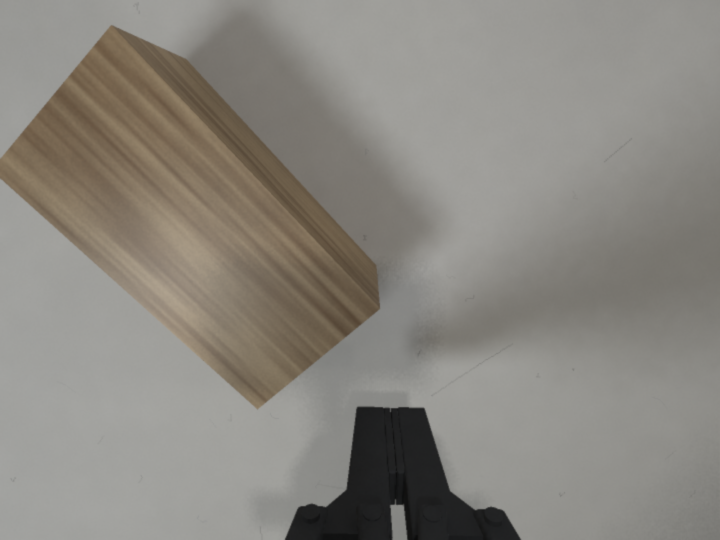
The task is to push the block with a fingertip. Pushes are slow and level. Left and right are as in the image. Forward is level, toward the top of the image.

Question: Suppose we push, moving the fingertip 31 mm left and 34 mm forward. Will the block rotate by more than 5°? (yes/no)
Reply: no

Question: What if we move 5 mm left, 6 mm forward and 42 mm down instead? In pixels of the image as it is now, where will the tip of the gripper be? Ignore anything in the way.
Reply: (374, 352)
